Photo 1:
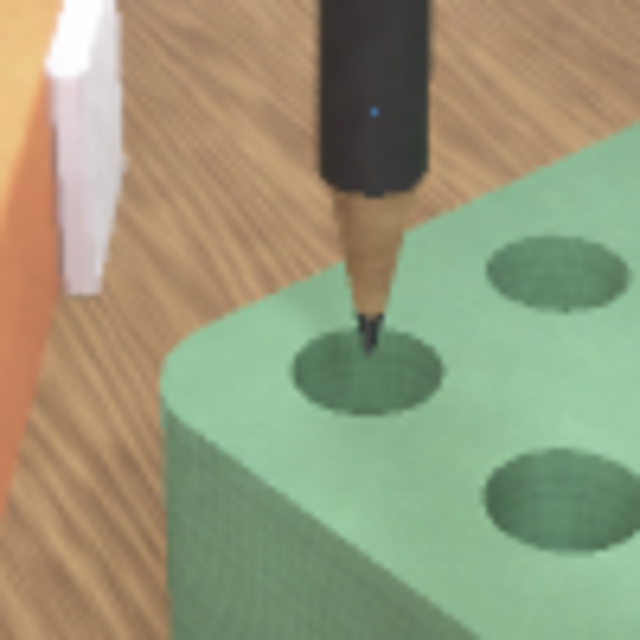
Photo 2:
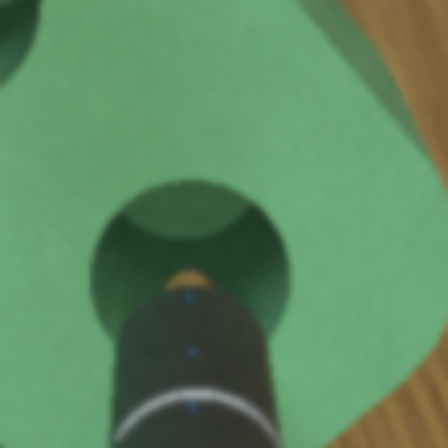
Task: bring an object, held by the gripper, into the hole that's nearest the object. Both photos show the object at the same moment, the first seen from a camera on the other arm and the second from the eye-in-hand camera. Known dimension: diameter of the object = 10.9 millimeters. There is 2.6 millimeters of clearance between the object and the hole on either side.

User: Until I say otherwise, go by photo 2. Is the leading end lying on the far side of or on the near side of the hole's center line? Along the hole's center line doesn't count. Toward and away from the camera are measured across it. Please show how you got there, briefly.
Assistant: Photo 2: leading end at (188, 273), hole at (190, 281)
Photo 1: leading end at (369, 351), hole at (367, 370)
Let g be the gap along the axis, d the offset away from photo 2's camera, and s the offset to the right in photo 2
s ≈ -0.1 mm
In photo 2 it looks -0.6 mm out along the axis: 0.28 g + 0.96 d = -0.6
In photo 1 it looks 1.9 mm out along the axis: 0.82 g + 0.57 d - 0.04 s = 1.9
Solving: g = 3.4 mm, d = -1.6 mm
=> near side

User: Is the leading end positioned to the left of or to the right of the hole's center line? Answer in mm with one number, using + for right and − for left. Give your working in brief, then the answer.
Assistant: Leading end at (188, 273), hole at (190, 281)
Gap along the axis ≈ 3.5 mm
Pushed straight in, it lands at (188, 261)
Its miss has a component of 1.1 px left
Scale that way ≈ 12.59 px/mm
Offset = 1.1 / 12.59 = 0.1 mm
=> -0.1

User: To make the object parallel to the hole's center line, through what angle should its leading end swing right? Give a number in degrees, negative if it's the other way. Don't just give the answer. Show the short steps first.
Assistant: Leading end at (188, 273)
30 mm back along its center line: (193, 401)
If it were straight, that would be at (195, 403)
The difference has a component of 2.1 px left
At about 15.13 px/mm, that's 2.1 / 15.13 = 0.1 mm
Its back end leans asin(0.1 / 30) = 0° that way
=> 0

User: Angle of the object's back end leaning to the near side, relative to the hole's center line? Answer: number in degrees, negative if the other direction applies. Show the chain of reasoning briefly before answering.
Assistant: If it were straight, the object would be seen about 16° from end-on
It's seen about 16° from end-on
Its back end leans 16 - 16 = 0°
=> 0
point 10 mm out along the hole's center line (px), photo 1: (368, 289)
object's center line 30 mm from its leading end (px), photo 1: (373, 95)
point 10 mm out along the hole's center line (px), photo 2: (192, 319)
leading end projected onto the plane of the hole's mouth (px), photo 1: (369, 379)
